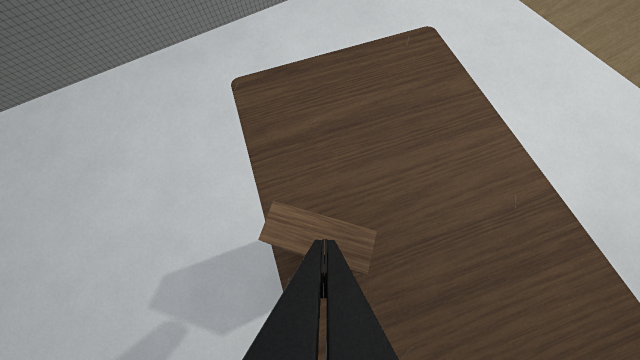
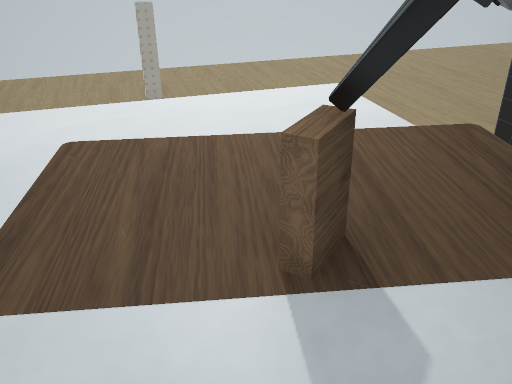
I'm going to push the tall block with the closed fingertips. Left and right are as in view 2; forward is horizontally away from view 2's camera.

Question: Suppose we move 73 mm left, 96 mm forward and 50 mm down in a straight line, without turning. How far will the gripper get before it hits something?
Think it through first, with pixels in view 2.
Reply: Path of the gripper's tip: [336, 104] to [219, 132]
Height above the table: 96 mm to 46 mm
After 13 mm, a finger hits the tall block at [327, 114].
Answer: About 13 mm
